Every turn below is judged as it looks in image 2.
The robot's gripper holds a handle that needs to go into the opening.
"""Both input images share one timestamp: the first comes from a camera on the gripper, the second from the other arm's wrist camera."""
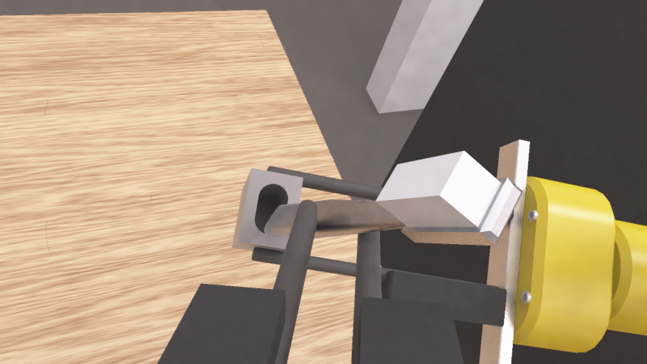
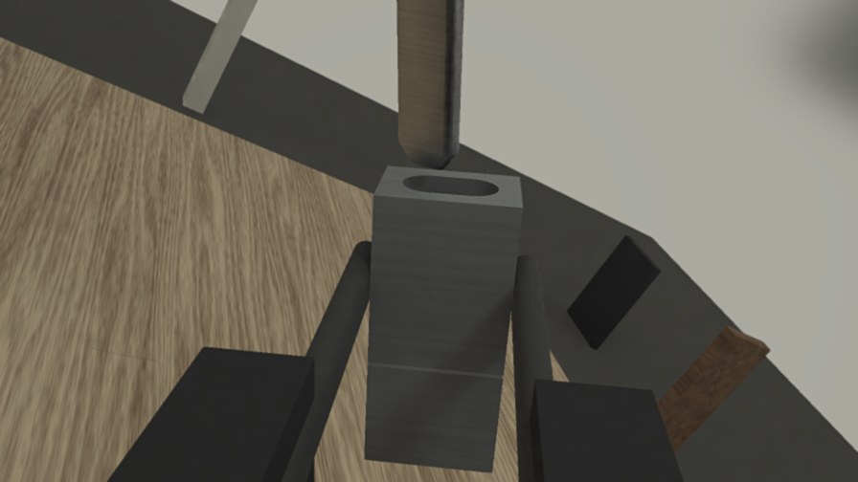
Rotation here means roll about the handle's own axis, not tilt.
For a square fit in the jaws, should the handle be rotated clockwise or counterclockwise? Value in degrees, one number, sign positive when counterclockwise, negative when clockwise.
29.2
